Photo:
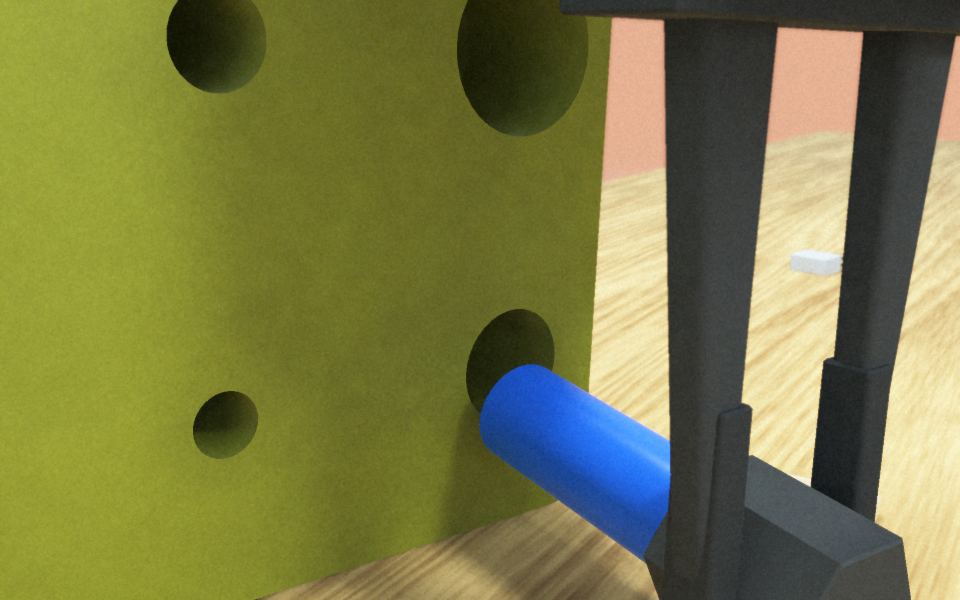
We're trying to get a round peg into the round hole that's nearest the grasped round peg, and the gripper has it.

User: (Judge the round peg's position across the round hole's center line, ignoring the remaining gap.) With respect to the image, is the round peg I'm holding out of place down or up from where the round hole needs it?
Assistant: down
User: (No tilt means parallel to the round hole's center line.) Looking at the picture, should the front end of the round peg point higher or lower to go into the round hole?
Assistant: lower
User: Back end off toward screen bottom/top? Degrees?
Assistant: Toward screen bottom, 7.0°
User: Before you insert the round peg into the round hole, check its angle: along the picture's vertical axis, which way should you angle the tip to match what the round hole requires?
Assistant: Down
